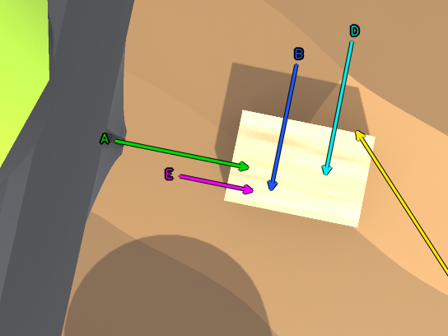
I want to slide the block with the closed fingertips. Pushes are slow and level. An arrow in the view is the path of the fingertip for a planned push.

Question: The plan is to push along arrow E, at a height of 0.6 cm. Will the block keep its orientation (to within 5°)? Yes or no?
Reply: No
